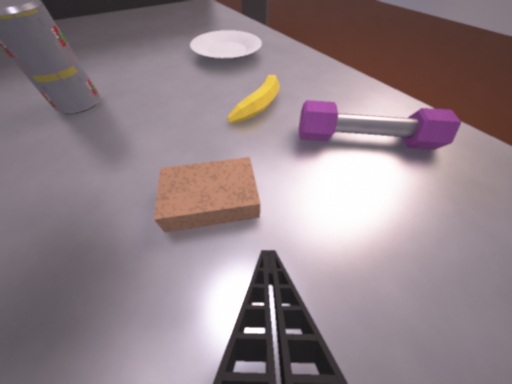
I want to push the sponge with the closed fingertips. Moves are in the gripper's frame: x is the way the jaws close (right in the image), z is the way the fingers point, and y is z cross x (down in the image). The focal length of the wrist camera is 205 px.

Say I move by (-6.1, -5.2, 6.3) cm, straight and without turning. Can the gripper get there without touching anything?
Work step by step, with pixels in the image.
Path of the gripper's tip: (268, 255) to (208, 176)
Height above the table: 2.1 cm to 2.1 cm
After 4.8 cm, a finger hits the sponge at (230, 208).
Answer: No

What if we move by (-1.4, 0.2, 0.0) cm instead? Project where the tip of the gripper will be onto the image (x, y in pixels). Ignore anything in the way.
(251, 257)
